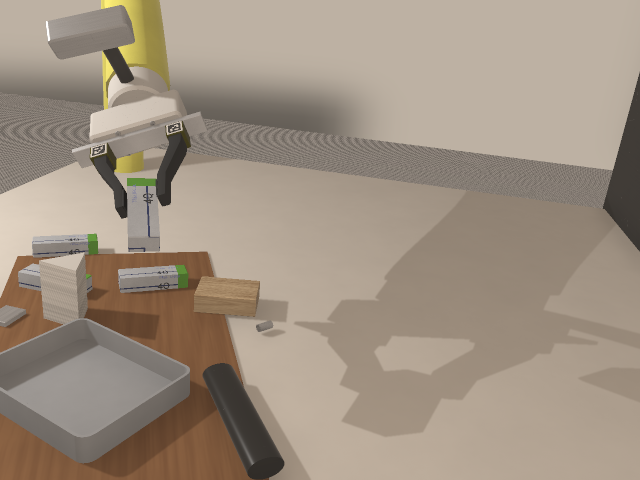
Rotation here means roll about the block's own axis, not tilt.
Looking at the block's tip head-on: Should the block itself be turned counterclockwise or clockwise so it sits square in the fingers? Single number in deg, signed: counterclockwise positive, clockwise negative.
22

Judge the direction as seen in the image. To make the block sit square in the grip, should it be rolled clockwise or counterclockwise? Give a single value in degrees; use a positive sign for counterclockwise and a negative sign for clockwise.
22

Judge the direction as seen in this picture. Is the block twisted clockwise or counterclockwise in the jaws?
Clockwise

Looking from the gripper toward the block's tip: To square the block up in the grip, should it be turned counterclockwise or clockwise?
Clockwise
